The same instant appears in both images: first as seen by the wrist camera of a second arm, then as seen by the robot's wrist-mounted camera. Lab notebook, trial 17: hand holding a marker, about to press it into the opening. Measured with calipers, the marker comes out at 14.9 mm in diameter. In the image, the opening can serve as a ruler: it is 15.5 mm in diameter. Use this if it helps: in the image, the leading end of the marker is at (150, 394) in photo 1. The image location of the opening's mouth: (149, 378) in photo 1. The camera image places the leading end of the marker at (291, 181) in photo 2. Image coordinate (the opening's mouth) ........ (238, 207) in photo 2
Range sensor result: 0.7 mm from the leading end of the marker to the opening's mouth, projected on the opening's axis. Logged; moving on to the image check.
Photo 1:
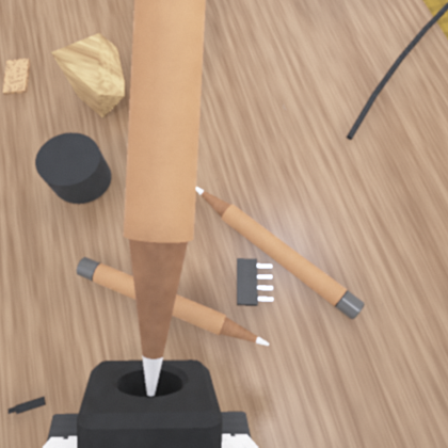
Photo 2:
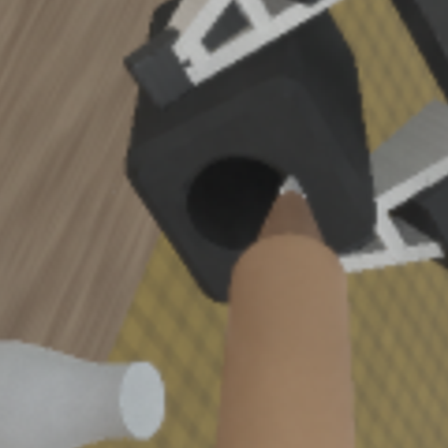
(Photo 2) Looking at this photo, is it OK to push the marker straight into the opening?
Not yet. Swing the marker's tail end 2° to the far side, pivoting on its leading end. Move the marker 7.8 mm left and 4.6 mm to the far side. Then slide it straight in.
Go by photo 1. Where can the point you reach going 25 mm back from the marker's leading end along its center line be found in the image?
(156, 277)
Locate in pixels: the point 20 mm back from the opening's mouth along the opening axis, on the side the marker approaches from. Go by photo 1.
(150, 292)
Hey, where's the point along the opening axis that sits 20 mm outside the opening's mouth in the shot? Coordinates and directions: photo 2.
(236, 273)
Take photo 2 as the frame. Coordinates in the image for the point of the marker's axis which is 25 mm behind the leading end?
(289, 256)
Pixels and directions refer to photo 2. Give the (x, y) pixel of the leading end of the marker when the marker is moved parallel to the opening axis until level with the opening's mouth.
(291, 179)
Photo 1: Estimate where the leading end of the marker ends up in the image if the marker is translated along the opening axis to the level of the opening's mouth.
(150, 397)
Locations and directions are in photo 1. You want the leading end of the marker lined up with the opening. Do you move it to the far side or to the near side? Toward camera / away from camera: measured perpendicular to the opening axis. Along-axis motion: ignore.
Far side
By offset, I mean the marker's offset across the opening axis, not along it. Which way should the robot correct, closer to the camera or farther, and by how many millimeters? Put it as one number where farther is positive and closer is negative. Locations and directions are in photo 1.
+9.0 mm
